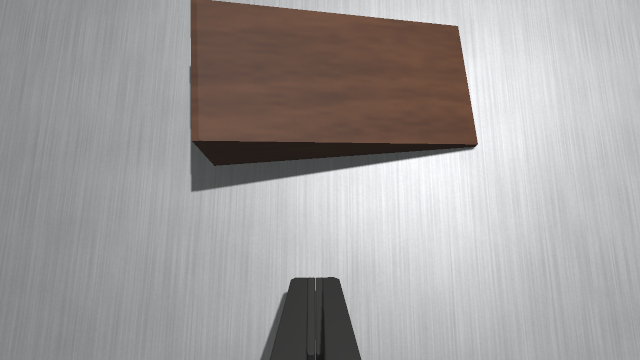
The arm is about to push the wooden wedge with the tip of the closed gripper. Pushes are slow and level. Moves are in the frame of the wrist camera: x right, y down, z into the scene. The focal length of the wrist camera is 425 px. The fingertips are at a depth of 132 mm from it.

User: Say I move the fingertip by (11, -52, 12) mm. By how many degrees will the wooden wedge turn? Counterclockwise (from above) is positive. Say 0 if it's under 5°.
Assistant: 11
